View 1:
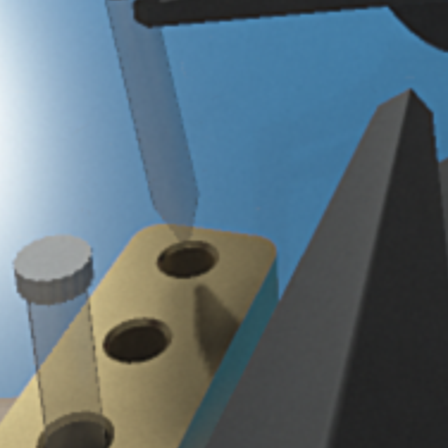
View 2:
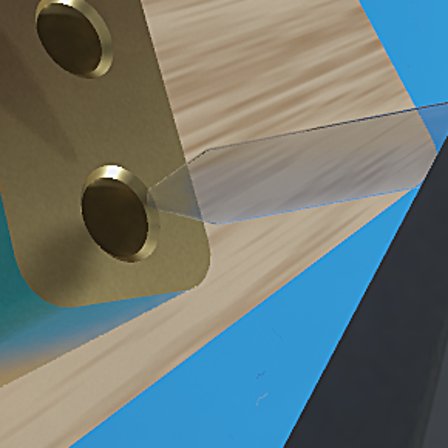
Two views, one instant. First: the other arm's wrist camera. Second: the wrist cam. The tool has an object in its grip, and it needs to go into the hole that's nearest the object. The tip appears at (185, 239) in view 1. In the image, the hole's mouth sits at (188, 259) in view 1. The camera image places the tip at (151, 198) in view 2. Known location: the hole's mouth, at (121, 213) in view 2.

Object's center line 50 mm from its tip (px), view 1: (138, 35)
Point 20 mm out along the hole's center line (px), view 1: (182, 188)
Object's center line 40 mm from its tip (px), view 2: (414, 148)
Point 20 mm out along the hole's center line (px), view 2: (223, 156)
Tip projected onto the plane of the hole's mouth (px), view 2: (123, 213)
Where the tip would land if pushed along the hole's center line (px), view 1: (186, 258)
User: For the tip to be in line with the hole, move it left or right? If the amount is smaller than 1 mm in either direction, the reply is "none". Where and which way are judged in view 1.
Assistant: none
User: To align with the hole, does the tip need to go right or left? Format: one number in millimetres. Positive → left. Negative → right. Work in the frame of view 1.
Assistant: -0.3
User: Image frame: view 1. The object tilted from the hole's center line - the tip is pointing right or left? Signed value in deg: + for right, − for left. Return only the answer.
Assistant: 8
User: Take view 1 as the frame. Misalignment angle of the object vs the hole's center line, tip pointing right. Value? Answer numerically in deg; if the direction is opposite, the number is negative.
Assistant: 8
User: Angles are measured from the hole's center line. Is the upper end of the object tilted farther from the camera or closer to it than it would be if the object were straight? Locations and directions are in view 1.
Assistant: farther
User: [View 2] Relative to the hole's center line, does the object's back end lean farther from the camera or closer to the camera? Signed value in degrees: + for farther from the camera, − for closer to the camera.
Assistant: 10
